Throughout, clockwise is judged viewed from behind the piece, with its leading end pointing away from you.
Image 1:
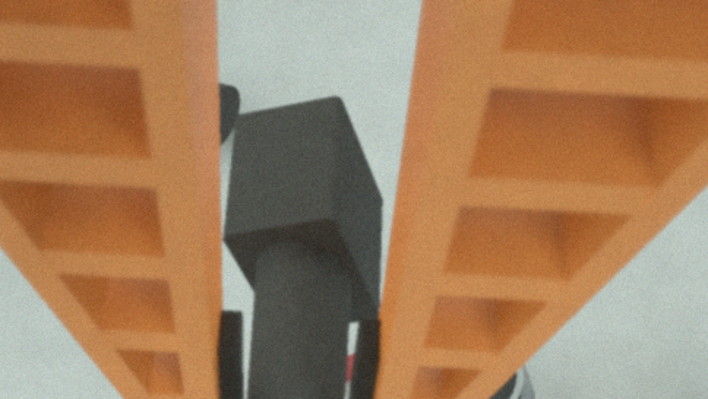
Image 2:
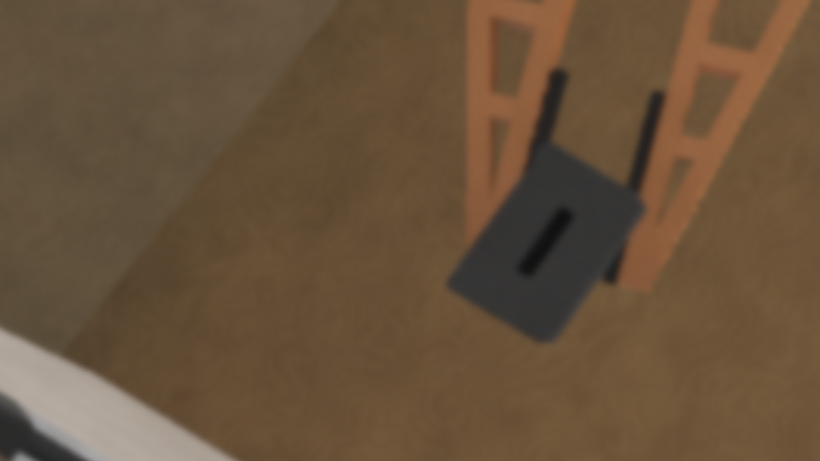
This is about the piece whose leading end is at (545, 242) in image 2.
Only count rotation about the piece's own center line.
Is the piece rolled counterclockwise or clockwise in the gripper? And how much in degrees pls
counterclockwise, 19.8°
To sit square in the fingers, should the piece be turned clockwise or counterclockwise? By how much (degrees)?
clockwise, 19.8°
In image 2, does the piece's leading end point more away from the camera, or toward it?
toward
